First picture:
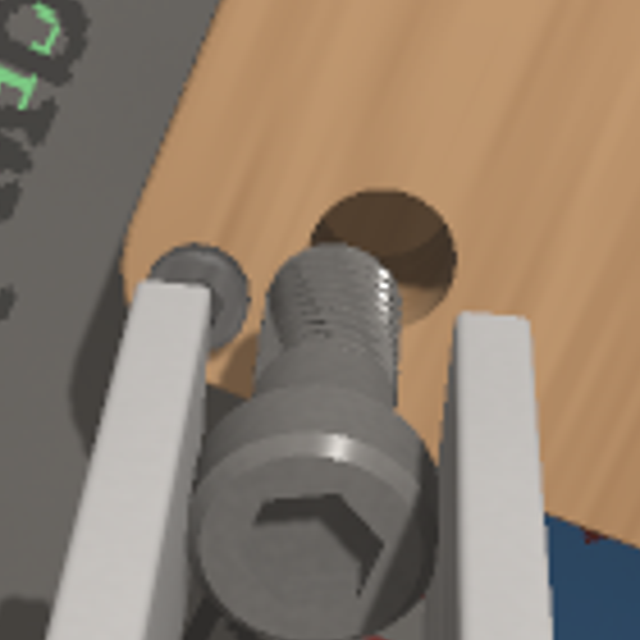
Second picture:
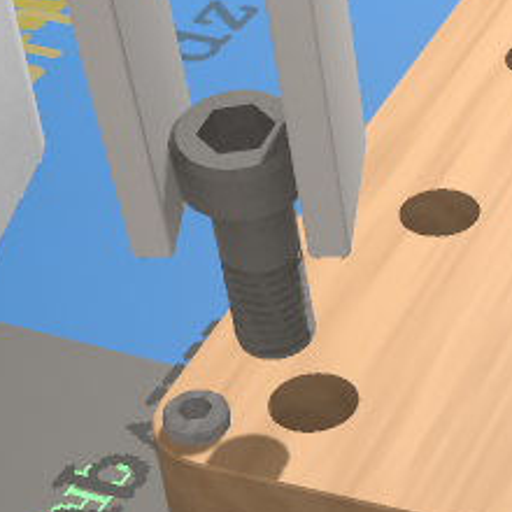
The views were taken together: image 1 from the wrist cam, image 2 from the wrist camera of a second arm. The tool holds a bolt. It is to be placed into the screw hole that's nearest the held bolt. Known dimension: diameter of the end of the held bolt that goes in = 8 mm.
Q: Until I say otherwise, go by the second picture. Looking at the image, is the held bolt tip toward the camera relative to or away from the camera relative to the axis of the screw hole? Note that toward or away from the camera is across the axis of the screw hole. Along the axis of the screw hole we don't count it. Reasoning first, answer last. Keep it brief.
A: The second picture: tip at [276, 332], screw hole at [313, 402]
The first picture: tip at [333, 302], screw hole at [381, 260]
Let g be the gap along the axis, d the offset away from the second picture's camera, and s the offset to the right in the second picture
s ≈ -2.6 mm
In the second picture it looks 7.3 mm out along the axis: 0.76 g + 0.65 d + 0.01 s = 7.3
In the first picture it looks 2.5 mm out along the axis: 0.32 g - 0.93 d - 0.15 s = 2.5
Solving: g = 8.9 mm, d = 0.8 mm
=> Away
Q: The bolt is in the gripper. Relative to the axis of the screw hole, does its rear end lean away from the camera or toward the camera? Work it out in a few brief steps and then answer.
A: If it were straight, the bolt would be seen about 52° from end-on
It's seen about 45° from end-on
Its rear end leans 52 - 45 = 7° toward the camera, so its tip points away from the camera
=> Toward
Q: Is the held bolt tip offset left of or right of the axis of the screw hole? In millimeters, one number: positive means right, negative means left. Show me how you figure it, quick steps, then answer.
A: Tip at [276, 332], screw hole at [313, 402]
Gap along the axis ≈ 8.9 mm
Pushed straight in, it lands at [286, 400]
Its miss has a component of 26.1 px left
Scale that way ≈ 9.96 px/mm
Offset = 26.1 / 9.96 = 2.6 mm
=> -2.6
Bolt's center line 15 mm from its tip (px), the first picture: [321, 433]
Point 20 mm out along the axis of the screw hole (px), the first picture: [377, 381]
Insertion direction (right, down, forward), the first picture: [-0.06, -0.29, 0.96]
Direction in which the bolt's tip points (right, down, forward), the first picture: [-0.04, -0.41, 0.91]
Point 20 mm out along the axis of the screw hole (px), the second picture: [290, 242]
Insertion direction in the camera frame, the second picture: [0.02, 0.74, 0.67]
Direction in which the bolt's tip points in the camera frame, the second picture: [0.02, 0.65, 0.76]
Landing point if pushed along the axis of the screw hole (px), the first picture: [338, 253]
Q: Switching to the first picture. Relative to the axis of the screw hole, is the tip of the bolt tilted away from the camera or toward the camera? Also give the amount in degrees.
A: 7 degrees toward
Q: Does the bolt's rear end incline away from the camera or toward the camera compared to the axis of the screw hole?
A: Away
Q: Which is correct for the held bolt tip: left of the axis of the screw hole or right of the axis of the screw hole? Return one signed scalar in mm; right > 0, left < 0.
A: -2.7
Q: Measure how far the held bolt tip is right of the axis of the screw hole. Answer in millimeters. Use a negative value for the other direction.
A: -2.7
